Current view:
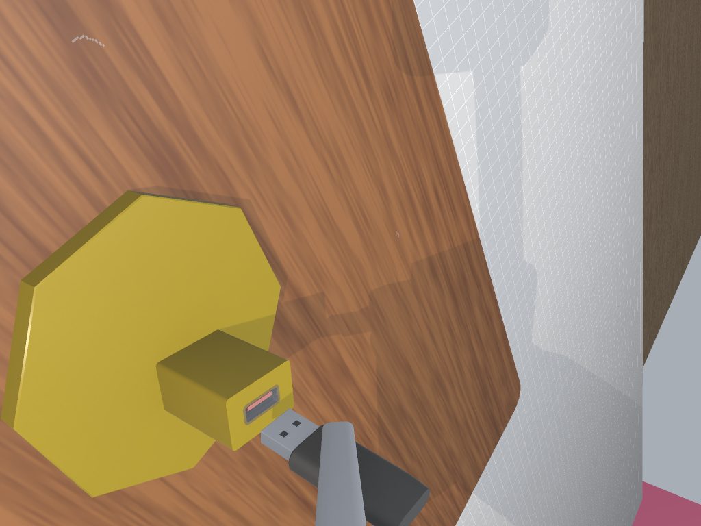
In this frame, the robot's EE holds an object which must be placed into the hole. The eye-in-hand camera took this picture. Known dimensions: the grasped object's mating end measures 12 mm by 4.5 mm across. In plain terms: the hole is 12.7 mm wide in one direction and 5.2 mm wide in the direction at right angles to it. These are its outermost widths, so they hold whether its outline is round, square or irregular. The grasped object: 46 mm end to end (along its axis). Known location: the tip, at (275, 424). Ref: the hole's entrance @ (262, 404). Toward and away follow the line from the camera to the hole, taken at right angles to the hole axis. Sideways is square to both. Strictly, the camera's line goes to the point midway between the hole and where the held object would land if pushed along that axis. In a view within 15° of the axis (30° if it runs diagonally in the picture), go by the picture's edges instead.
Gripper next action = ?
Tilt the object's tail end 4° up in the image and 8° closer to the camera, pivoting on its tip. Shift the object 3.4 mm up in the image. Then slide it straight in.
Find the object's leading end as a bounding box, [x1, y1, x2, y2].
[260, 407, 289, 442]
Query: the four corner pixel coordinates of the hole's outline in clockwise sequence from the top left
(245, 408), (276, 386), (278, 400), (247, 423)
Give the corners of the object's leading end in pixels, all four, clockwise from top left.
(260, 431), (289, 407), (289, 419), (260, 442)
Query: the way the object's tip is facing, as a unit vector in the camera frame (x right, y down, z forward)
[-0.80, -0.35, 0.49]
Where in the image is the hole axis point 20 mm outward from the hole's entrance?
(313, 430)
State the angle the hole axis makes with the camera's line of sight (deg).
52
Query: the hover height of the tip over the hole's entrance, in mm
7.9
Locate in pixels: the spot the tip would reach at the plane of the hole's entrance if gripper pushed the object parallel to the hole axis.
(255, 414)
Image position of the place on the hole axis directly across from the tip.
(281, 414)
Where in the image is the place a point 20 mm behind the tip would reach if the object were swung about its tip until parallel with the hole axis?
(328, 453)
